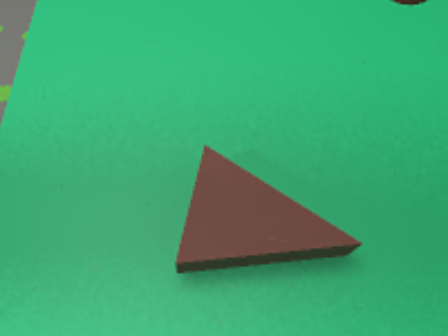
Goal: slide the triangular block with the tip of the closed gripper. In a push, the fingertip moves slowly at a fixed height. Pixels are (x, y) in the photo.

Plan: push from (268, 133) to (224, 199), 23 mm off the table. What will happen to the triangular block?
It slides, and turns counterclockwise by about 35° (seen from above).
